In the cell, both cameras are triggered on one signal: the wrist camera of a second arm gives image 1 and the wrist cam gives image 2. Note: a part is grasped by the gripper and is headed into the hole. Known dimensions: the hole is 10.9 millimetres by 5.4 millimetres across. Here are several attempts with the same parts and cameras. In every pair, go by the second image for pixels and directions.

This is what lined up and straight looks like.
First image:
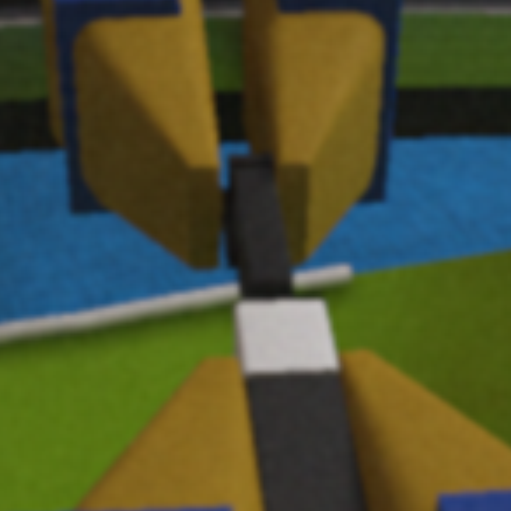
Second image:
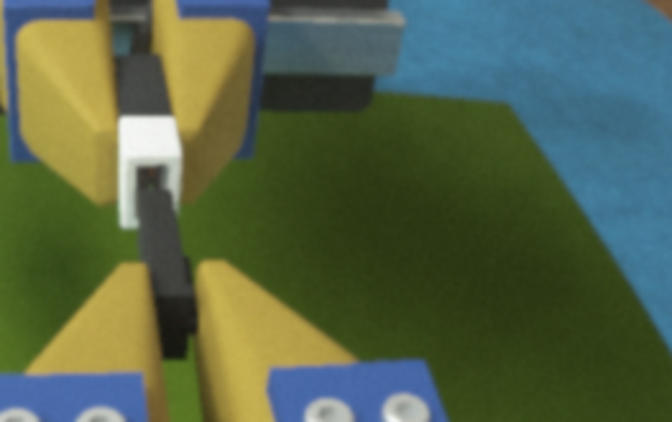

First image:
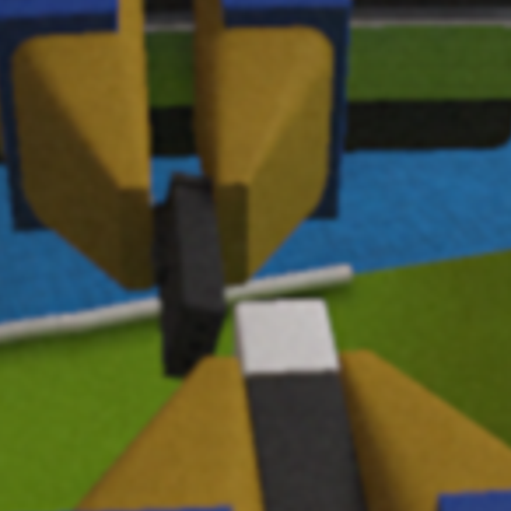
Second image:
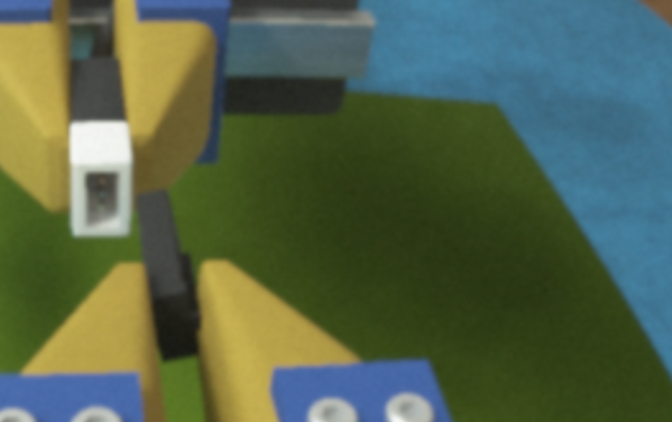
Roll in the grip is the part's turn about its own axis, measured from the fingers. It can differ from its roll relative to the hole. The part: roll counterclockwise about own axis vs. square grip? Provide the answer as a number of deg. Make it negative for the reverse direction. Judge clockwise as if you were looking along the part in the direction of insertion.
14

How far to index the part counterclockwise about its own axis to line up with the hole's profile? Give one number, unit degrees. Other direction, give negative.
-14
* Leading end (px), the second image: (157, 217)
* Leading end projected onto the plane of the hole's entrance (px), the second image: (155, 204)

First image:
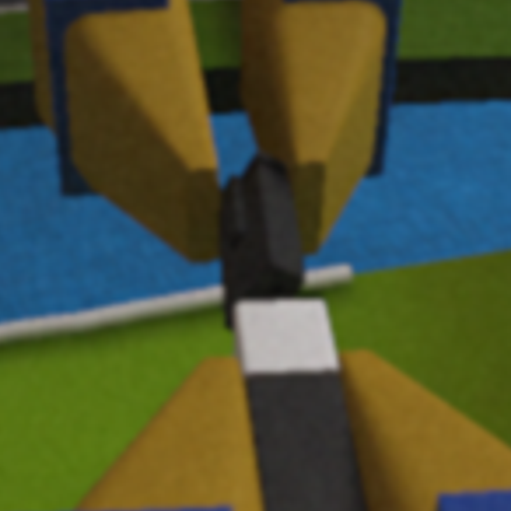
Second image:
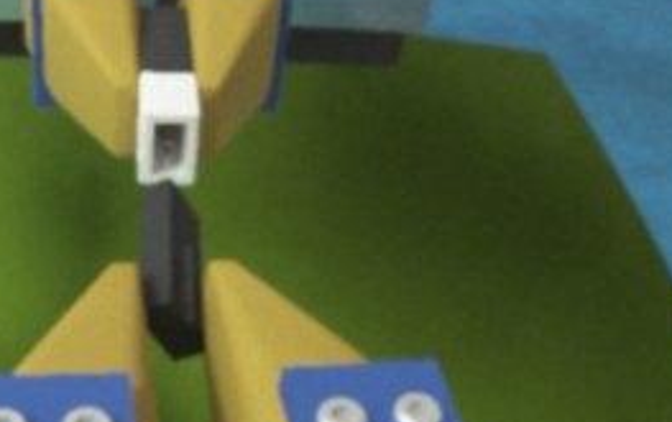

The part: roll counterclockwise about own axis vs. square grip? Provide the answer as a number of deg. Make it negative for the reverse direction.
30

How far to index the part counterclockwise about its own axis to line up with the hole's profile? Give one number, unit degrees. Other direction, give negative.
-30
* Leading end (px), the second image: (171, 203)
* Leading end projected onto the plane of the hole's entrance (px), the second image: (168, 158)

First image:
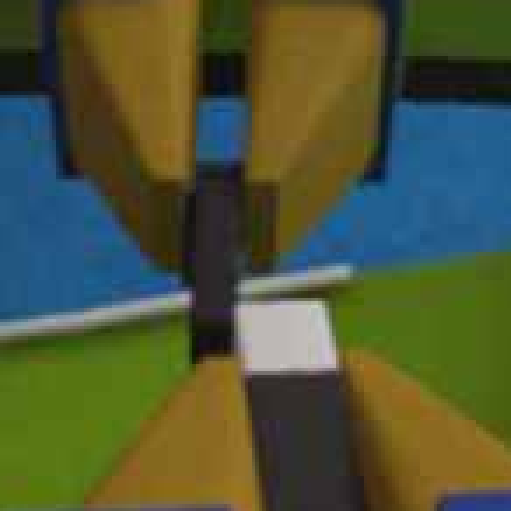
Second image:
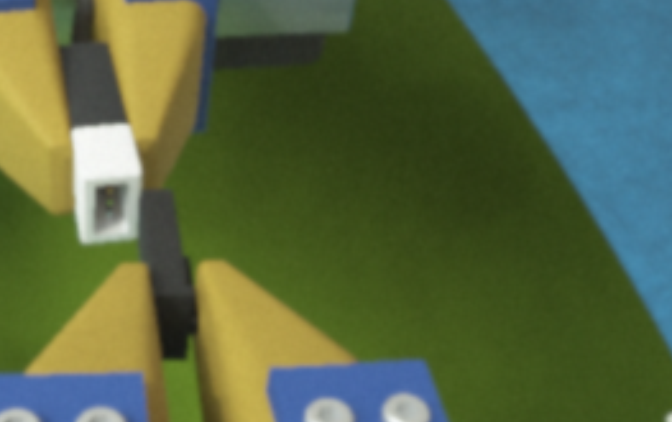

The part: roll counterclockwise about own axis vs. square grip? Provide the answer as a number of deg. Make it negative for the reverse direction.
0

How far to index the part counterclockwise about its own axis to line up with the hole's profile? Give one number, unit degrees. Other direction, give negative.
0
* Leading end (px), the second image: (154, 216)
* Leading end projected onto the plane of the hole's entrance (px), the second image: (153, 210)

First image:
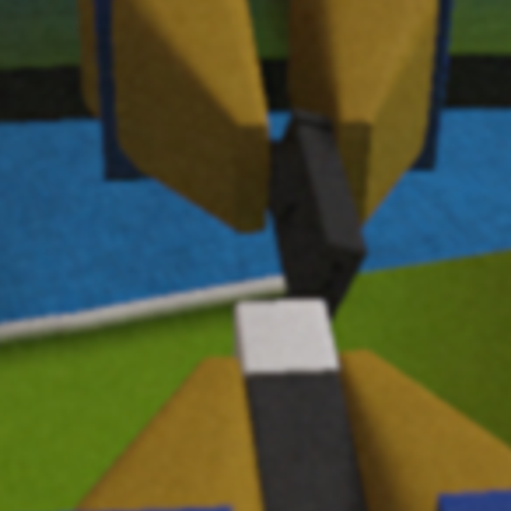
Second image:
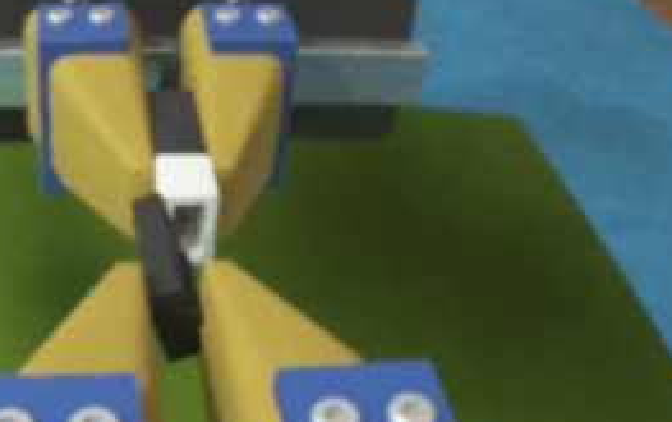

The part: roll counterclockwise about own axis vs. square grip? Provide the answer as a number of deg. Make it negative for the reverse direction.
20

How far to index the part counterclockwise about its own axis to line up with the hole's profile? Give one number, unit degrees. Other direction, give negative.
-19
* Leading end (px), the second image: (155, 221)
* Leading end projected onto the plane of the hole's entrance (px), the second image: (153, 204)
